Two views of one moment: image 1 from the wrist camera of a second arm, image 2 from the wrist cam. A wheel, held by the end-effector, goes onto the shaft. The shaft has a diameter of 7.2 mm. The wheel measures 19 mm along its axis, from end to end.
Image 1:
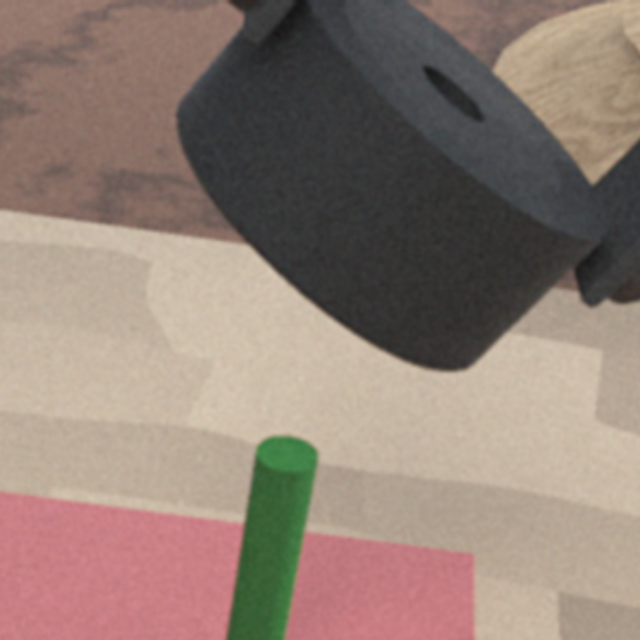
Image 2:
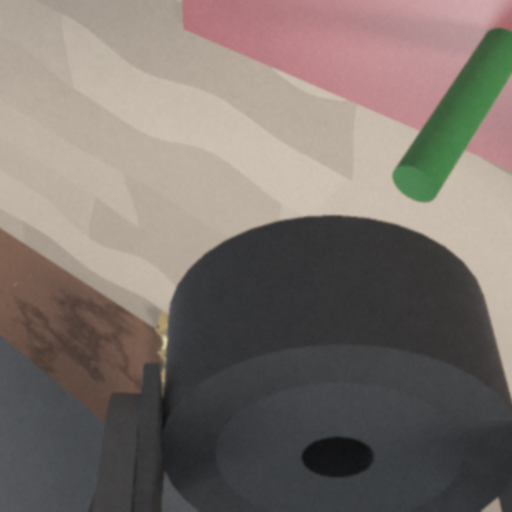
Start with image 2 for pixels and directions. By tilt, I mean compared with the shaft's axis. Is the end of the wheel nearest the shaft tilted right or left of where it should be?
left
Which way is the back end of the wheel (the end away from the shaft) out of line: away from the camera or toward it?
Toward it
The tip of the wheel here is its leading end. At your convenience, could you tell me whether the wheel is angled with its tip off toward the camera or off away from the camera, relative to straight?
Away
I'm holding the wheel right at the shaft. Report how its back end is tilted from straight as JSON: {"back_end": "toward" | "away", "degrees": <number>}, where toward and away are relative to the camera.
{"back_end": "toward", "degrees": 16}
